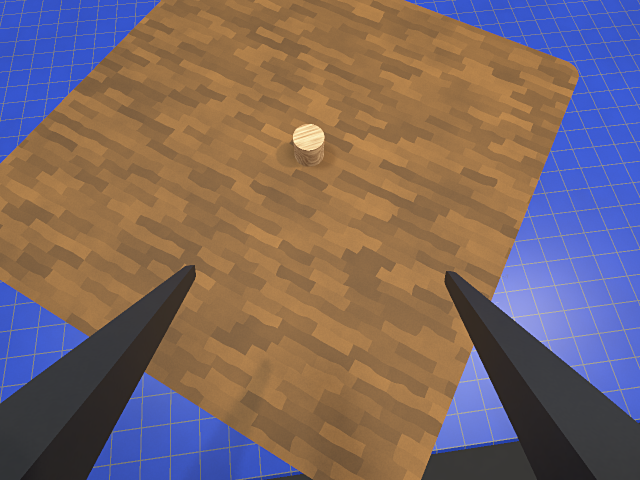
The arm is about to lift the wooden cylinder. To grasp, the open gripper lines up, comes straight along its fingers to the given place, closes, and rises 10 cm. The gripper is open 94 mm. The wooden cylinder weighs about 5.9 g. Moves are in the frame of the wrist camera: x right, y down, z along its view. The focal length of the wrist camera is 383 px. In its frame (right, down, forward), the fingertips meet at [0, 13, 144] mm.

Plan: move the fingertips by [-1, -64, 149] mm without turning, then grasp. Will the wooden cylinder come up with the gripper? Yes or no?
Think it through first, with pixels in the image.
Open fingertips: [257, 171] and [380, 174]
Their height above the table: 6 mm
Way in: clear.
Between the pads: nothing. They close 11 mm short of it.
Answer: No

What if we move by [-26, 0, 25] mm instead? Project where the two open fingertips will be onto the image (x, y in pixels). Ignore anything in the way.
[155, 266] and [367, 270]

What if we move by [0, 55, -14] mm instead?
[182, 435] and [458, 442]

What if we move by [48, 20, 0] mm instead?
[322, 323] and [572, 329]

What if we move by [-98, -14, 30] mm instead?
[1, 234] and [207, 238]

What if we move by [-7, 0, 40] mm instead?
[207, 263] and [402, 268]

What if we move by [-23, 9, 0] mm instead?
[134, 294] and [383, 300]

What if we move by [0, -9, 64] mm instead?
[234, 243] and [406, 247]
